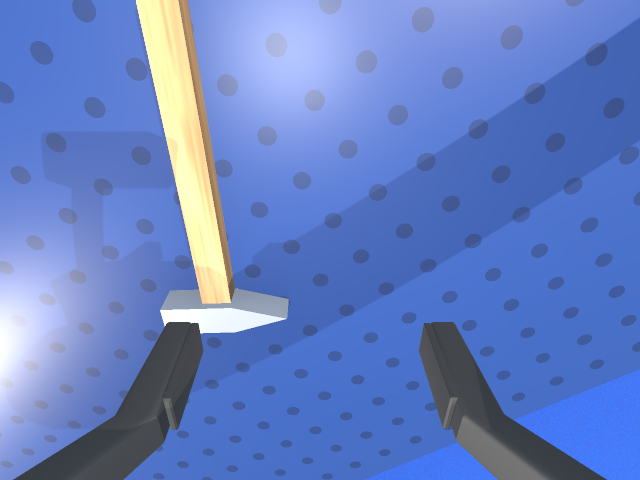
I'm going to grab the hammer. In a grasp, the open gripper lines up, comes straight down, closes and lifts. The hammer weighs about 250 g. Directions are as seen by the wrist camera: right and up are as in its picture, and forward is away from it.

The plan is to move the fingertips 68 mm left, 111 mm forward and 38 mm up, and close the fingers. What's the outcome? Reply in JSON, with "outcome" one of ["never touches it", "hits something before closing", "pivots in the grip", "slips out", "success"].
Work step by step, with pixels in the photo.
Open fingertips: (139, 221) and (250, 222)
Their height above the table: 21 mm
Way in: clear.
Between the pads: nothing. They close 6 mm short of it.
Answer: {"outcome": "never touches it"}
